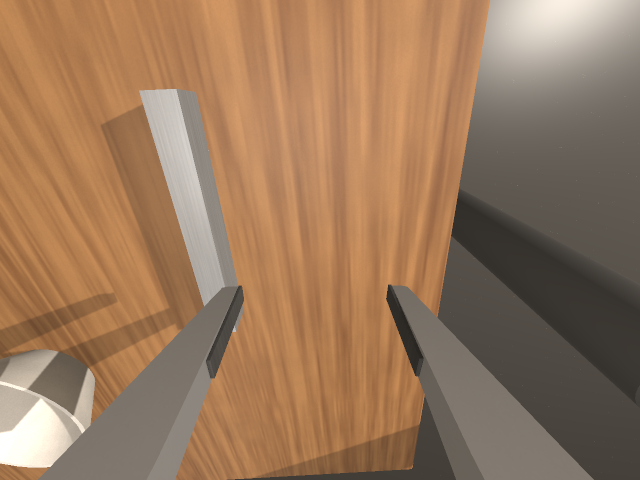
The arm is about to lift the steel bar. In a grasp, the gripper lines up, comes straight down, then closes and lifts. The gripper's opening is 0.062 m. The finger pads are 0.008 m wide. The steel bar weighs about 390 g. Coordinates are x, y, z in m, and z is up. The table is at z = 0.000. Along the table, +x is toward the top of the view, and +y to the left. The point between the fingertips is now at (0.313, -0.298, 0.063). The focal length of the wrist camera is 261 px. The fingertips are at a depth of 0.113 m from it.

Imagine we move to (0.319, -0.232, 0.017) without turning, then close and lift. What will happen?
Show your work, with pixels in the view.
Open fingertips: (146, 234) and (254, 234)
Their height above the table: 0.017 m
Way in: clear.
The fingers overlap it by 0.004 m from their tips.
Width at the pads: 0.016 m
Once gripped, the pads press on it head-on.
Weight: about 390 g
Center of mass: (205, 229), 0.000 m horizontally from the middle of where it's gripped
The pads can hold that.
Answer: It's held firmly, and lifts cleanly.

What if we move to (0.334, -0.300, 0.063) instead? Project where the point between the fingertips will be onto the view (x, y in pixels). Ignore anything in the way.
(320, 248)

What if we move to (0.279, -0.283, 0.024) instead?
(292, 298)

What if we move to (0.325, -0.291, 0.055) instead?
(299, 258)

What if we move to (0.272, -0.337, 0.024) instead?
(377, 305)

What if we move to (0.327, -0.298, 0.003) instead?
(315, 212)

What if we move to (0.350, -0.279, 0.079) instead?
(254, 228)

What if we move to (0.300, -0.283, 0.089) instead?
(275, 366)

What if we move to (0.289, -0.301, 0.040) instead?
(321, 301)
